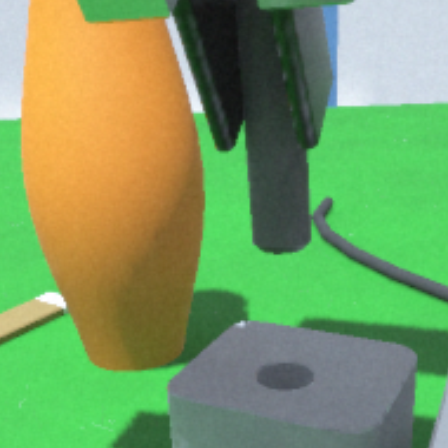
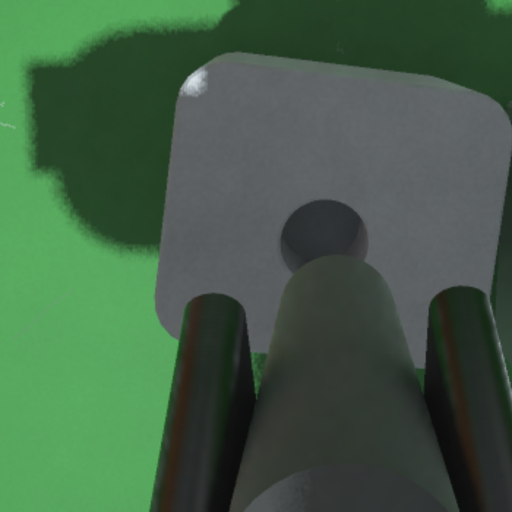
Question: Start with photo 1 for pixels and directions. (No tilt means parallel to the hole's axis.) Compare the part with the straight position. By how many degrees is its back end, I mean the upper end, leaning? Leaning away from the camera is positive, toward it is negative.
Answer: +6°
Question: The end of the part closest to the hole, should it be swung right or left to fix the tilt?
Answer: It should be swung left.
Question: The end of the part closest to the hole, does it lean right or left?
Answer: It leans right.
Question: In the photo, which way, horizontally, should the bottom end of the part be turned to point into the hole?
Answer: Left
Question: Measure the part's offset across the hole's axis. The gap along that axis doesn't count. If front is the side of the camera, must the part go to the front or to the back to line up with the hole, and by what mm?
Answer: To the front, 1.4 mm.
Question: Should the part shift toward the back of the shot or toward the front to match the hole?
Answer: Toward the front
